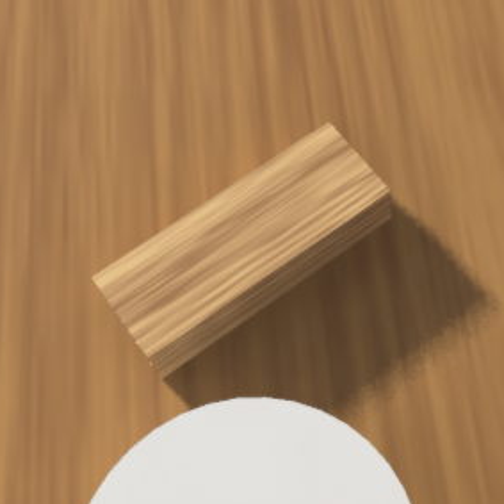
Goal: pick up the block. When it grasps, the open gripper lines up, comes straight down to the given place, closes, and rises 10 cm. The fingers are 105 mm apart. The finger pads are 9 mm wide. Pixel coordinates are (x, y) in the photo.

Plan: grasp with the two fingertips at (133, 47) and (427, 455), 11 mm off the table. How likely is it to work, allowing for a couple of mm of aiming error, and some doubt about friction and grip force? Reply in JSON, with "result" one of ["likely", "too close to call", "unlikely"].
{"result": "too close to call"}
